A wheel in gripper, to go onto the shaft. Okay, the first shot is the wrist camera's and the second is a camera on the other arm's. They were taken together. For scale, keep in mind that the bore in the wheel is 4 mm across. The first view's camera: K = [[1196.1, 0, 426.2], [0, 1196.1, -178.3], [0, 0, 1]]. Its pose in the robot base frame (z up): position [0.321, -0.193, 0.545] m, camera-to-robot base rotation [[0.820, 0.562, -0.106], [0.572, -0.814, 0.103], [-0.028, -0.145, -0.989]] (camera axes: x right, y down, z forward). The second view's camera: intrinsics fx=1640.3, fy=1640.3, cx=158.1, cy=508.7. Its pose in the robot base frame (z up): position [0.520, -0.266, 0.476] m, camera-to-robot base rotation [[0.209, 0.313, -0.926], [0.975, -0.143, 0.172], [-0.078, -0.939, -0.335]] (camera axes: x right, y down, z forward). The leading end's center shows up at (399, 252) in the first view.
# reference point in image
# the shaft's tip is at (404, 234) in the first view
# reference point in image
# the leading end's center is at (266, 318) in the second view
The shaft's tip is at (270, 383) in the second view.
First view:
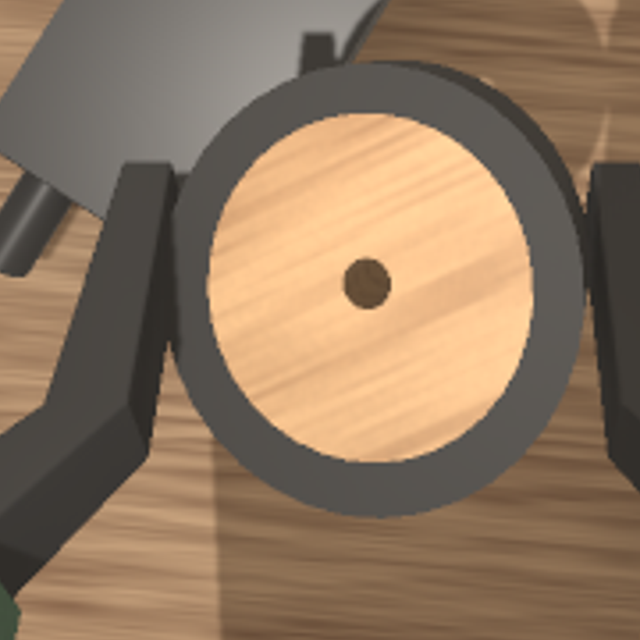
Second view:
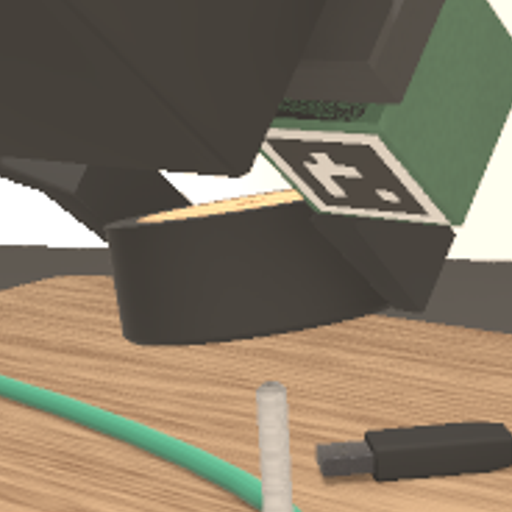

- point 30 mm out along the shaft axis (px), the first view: (386, 313)
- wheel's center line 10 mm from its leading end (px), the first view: (377, 273)
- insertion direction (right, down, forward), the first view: [0.03, 0.15, 0.99]
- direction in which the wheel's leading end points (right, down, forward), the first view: [0.17, 0.17, 0.97]
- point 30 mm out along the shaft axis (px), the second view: (256, 137)
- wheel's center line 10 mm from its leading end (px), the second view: (254, 236)
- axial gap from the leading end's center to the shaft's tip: 0.008 m
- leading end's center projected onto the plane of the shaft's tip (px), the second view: (270, 383)
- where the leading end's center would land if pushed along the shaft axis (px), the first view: (403, 234)
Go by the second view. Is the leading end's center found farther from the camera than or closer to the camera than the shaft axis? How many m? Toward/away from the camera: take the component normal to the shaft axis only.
0.000 m
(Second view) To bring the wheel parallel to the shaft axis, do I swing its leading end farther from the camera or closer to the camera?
farther
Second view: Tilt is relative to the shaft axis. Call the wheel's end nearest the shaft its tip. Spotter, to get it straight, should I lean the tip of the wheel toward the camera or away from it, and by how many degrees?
Away from the camera, 6°
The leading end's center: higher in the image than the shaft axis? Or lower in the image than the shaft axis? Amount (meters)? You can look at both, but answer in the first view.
0.000 m
